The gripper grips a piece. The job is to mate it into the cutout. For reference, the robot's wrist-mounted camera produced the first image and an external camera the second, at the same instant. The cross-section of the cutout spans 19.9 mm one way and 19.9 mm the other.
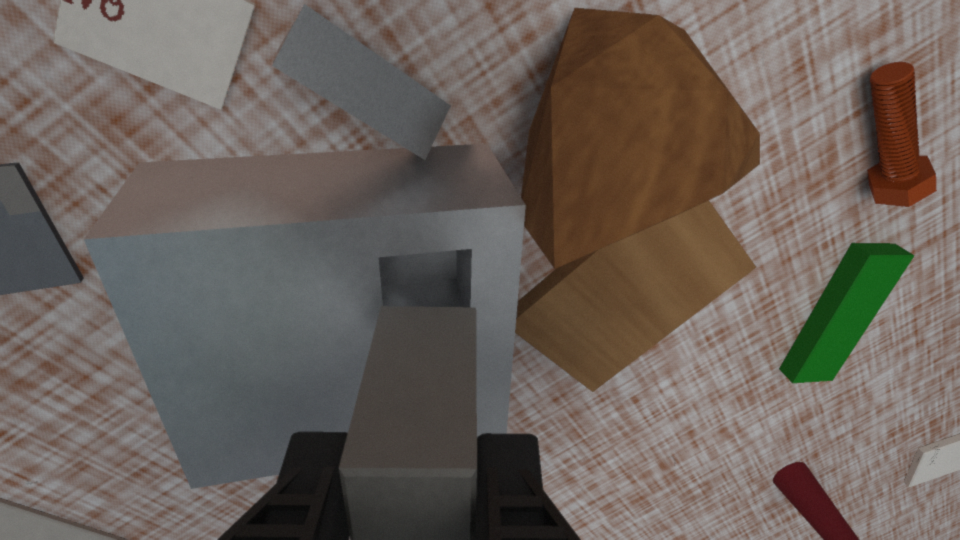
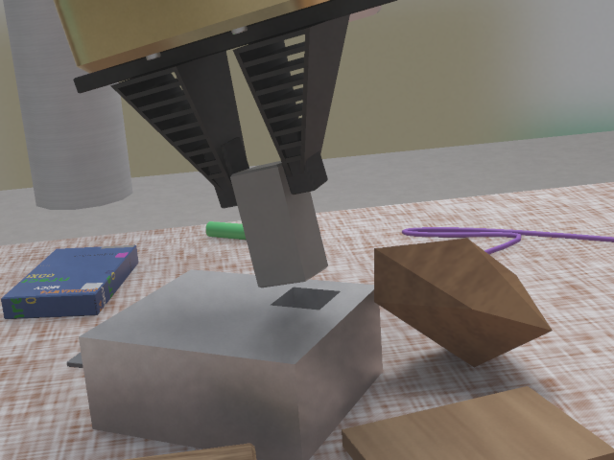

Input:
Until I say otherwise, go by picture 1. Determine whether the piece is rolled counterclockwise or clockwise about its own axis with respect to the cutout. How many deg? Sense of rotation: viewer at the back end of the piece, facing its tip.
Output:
0°

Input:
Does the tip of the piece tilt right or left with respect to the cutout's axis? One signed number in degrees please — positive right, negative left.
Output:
11

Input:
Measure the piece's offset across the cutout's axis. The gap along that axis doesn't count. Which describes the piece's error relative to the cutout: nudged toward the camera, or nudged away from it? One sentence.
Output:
It's nudged away from the camera.

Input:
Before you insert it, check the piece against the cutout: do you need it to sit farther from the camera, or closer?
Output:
Closer

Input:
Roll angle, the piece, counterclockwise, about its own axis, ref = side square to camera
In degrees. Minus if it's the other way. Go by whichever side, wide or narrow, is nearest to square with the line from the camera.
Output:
6

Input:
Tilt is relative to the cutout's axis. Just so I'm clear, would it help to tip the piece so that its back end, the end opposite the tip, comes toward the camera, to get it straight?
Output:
No

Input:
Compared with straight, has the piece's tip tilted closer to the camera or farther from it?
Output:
Farther from the camera.
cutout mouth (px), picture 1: [427, 291]
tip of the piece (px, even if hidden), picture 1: [430, 342]
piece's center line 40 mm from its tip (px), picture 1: [411, 506]
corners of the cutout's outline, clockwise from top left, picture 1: [378, 257], [471, 248], [470, 320], [384, 330]
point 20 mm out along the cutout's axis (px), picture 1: [441, 351]
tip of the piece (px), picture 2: [294, 278]
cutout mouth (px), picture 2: [305, 298]
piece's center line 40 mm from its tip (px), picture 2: [267, 170]
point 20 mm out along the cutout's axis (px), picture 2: [301, 246]
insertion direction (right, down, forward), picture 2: [0.07, 0.96, 0.28]
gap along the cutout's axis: 9.9 mm
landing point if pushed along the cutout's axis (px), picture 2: [296, 303]
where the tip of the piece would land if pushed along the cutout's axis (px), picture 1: [423, 313]

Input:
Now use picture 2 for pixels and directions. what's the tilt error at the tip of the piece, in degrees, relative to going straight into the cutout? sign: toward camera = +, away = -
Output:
+9°

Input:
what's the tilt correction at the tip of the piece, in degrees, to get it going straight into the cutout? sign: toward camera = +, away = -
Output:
-9°
